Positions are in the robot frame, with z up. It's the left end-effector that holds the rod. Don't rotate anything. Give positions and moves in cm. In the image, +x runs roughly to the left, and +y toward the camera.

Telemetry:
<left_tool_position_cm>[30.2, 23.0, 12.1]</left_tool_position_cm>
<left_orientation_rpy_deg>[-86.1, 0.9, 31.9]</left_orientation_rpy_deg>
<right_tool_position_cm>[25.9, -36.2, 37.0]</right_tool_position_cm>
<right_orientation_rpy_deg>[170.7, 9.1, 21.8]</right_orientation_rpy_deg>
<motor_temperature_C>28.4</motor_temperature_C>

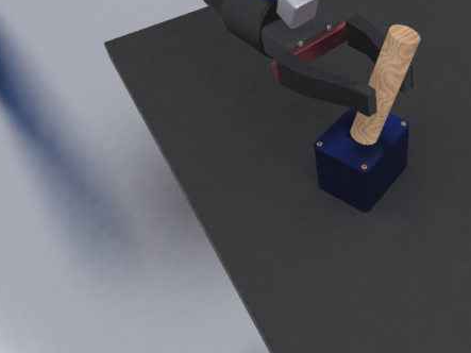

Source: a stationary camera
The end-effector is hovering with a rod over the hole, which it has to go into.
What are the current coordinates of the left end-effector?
[30.2, 23.0, 12.1]
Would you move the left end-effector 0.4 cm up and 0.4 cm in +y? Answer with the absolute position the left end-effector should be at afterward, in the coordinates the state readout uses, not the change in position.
[30.2, 23.4, 12.5]
